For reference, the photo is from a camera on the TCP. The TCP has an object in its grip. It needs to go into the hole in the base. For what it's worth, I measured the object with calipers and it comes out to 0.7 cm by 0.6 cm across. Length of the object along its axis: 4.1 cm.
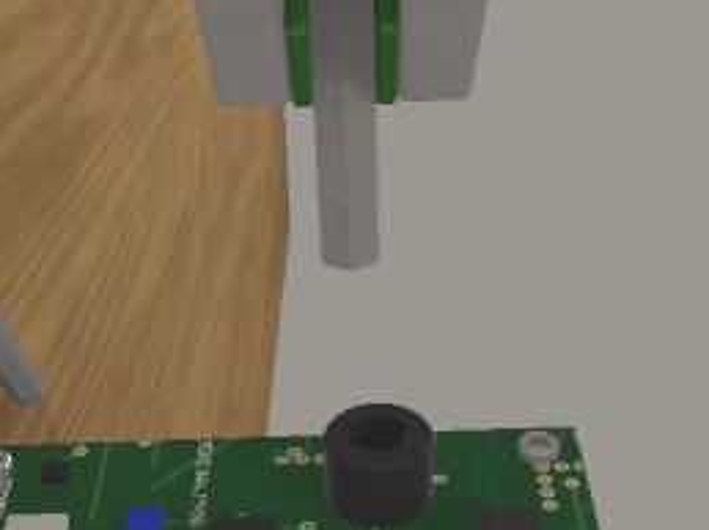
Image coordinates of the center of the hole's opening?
(377, 433)
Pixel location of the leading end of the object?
(349, 255)
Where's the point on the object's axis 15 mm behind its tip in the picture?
(345, 126)
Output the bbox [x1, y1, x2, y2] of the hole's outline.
[349, 415, 406, 451]
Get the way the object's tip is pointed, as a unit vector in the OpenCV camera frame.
[0.02, 0.78, 0.63]
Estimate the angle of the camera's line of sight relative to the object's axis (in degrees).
58°
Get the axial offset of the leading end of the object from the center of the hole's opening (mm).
26 mm
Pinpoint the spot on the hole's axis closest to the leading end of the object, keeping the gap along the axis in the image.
(373, 238)
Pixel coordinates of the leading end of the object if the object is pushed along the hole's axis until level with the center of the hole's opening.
(356, 452)
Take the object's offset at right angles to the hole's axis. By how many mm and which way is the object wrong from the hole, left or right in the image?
3 mm left
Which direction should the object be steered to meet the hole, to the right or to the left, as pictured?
It should be steered to the right.
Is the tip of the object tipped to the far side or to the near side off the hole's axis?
far side
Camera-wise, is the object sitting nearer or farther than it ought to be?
nearer
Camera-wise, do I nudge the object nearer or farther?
farther
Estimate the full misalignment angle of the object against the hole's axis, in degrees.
2°
